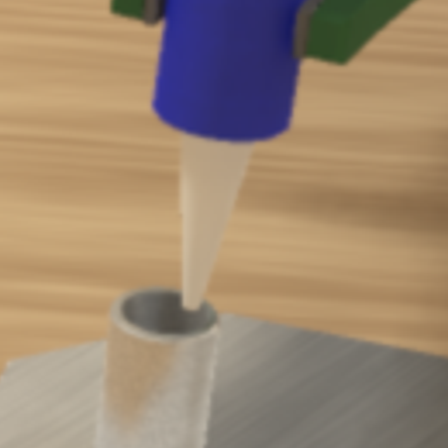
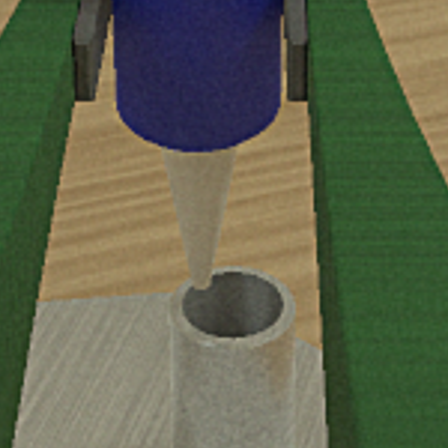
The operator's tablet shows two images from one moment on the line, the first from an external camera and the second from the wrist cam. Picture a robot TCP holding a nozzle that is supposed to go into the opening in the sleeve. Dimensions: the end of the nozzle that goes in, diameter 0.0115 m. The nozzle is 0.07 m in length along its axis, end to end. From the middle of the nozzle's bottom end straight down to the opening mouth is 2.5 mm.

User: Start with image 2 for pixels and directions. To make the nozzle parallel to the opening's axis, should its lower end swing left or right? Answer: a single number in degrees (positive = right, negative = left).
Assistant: 0.1
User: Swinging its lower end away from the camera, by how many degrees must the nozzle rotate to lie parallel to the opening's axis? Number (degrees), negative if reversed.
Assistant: -7.2
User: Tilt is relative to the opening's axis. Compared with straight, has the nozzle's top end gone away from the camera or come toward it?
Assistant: Toward
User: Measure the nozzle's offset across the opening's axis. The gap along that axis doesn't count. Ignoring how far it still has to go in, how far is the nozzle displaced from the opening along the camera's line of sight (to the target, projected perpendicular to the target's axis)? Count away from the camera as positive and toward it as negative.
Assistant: +1.0 mm
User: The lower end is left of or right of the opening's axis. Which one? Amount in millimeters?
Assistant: Left, 4.1 mm
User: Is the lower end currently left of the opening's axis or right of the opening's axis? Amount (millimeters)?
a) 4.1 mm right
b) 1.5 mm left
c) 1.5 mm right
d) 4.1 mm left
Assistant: d
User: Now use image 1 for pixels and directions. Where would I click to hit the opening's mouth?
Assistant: (165, 312)
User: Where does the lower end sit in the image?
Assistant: (191, 307)
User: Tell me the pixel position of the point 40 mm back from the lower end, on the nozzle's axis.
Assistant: (231, 49)
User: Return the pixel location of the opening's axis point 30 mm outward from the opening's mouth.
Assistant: (186, 131)
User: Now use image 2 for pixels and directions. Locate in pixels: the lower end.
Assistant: (201, 283)
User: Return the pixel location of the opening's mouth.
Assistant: (232, 304)
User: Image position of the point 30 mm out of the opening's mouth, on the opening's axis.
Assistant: (231, 102)
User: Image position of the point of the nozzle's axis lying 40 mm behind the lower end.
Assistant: (197, 30)
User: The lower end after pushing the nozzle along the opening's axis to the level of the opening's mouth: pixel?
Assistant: (201, 299)
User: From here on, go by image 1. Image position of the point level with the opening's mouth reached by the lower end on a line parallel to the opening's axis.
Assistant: (189, 321)
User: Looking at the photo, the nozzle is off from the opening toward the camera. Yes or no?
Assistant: Yes
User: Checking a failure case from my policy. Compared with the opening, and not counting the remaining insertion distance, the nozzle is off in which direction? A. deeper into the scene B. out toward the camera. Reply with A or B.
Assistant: B
